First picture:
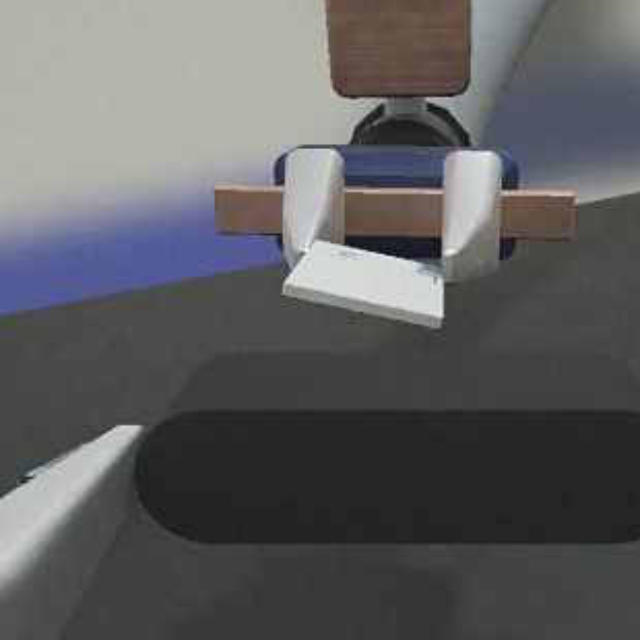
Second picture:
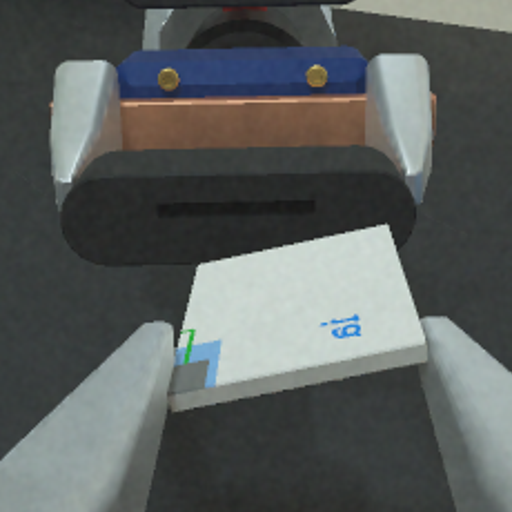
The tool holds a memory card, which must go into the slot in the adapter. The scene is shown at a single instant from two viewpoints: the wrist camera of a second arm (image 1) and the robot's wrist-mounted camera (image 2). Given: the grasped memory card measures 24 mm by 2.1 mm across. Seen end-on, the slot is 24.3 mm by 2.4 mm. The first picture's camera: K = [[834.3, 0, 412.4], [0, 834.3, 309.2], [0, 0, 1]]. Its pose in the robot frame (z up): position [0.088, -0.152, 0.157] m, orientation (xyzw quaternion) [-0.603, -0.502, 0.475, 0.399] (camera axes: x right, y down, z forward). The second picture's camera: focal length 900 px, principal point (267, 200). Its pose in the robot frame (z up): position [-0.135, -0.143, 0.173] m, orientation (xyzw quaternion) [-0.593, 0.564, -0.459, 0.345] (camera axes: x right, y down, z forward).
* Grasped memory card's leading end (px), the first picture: (362, 306)
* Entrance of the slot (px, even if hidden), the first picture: (415, 397)
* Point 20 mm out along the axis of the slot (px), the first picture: (415, 341)
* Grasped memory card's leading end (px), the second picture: (293, 251)
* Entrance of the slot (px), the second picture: (236, 209)
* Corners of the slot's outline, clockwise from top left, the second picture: (156, 203), (315, 200), (315, 215), (157, 218)
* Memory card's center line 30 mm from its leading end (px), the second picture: (296, 368)
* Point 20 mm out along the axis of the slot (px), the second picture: (233, 253)
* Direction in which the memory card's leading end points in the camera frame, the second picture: [0.02, -0.30, 0.95]
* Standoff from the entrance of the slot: 27.6 mm
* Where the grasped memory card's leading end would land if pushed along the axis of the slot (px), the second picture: (286, 191)
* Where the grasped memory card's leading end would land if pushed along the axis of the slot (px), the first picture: (348, 376)
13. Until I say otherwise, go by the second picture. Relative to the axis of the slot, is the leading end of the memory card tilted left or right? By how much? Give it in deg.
Right, 2°
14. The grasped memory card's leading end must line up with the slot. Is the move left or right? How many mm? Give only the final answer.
Left, 7.8 mm
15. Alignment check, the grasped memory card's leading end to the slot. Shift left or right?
Left
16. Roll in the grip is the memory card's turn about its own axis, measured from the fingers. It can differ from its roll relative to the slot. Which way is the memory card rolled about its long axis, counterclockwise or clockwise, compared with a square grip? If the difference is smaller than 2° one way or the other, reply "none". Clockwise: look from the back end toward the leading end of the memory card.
Counterclockwise
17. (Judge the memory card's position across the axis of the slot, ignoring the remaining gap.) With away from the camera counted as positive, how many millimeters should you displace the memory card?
2.7 mm
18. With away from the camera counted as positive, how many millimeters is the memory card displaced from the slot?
-2.7 mm
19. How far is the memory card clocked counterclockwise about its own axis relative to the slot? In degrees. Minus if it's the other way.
12
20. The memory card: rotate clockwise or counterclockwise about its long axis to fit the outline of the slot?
Clockwise
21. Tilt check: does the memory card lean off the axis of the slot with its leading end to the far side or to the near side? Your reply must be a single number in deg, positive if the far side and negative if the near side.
-1
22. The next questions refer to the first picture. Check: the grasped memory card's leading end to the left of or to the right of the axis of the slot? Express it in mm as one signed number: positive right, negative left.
-8.0
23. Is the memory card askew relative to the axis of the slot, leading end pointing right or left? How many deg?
Left, 2°
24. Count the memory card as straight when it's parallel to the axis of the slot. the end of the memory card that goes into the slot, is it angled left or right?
left
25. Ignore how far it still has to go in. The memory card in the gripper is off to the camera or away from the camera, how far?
To the camera, 2.0 mm.
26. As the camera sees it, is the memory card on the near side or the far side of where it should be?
the near side
